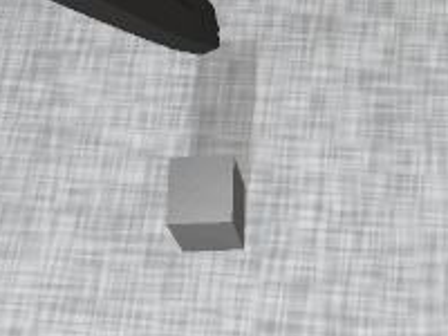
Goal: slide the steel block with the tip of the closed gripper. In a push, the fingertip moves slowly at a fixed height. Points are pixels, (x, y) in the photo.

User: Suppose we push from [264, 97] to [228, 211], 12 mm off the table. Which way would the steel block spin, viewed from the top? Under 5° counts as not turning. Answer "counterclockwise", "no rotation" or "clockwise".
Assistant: clockwise
